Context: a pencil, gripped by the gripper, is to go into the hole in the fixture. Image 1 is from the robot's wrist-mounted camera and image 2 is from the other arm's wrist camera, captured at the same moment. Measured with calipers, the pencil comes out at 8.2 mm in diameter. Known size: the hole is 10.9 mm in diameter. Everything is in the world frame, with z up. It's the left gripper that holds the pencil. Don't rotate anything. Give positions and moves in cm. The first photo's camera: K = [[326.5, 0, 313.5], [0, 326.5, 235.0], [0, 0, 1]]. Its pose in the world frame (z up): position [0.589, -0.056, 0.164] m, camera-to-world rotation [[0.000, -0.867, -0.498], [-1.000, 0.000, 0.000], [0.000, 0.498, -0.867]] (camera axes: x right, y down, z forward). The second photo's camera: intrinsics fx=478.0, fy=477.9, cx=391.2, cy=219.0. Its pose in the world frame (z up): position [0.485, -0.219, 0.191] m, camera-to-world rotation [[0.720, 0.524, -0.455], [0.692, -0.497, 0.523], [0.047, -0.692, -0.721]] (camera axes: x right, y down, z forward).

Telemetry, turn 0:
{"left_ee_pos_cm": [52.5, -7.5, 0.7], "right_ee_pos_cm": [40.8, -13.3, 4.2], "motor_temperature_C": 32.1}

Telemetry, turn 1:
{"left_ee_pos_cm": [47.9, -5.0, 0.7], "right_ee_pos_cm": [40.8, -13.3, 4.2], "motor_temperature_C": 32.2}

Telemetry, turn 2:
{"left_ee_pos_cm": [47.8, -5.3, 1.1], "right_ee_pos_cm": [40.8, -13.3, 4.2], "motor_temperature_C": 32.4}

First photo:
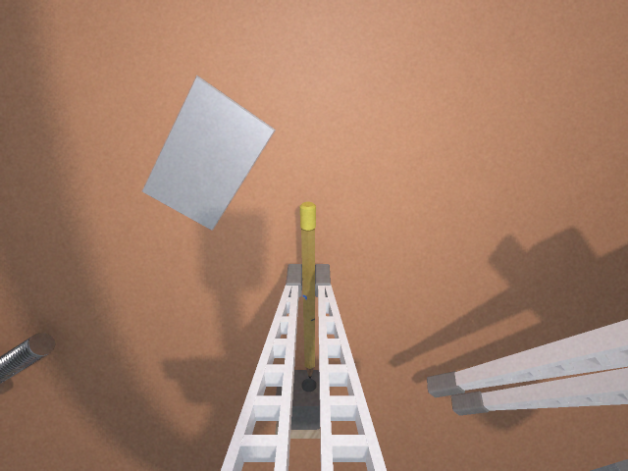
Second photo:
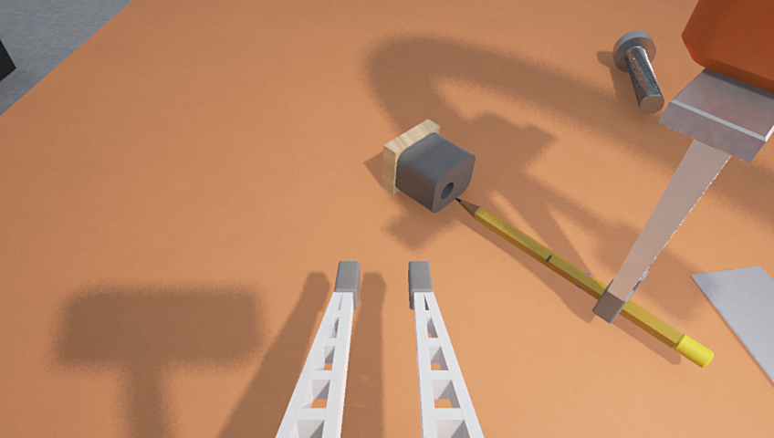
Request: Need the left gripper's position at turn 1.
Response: [47.9, -5.0, 0.7]
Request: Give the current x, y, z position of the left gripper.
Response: [47.8, -5.3, 1.1]
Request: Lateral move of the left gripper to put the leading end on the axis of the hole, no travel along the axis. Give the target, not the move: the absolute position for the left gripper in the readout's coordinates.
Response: [47.8, -5.2, 1.2]
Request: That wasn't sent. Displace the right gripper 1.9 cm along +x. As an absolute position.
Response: [42.7, -13.3, 4.2]
